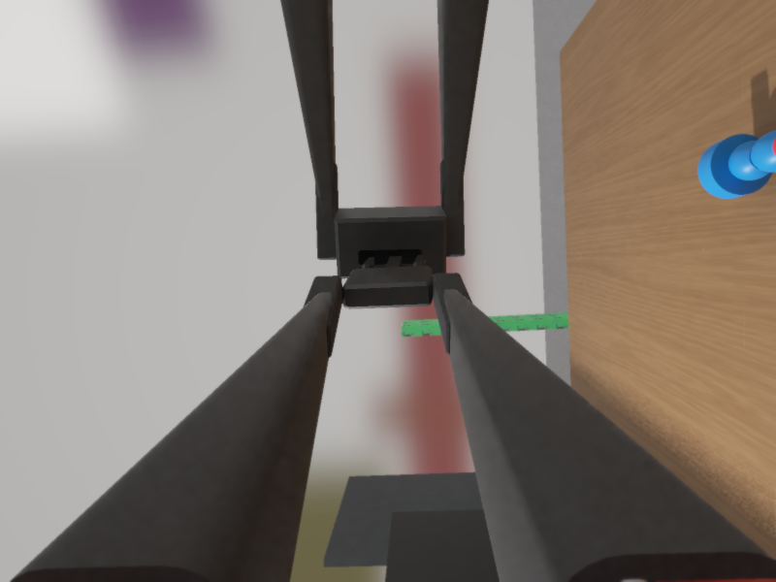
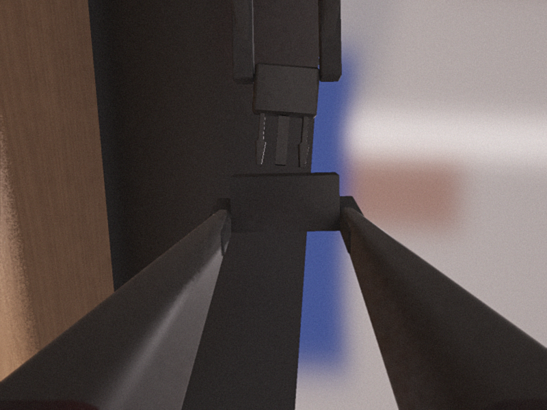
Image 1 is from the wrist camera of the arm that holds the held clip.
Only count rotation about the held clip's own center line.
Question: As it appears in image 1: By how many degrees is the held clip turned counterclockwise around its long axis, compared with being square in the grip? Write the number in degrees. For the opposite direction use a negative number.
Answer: +3

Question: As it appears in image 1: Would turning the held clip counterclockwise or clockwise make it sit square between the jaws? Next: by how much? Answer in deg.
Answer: 3 degrees clockwise
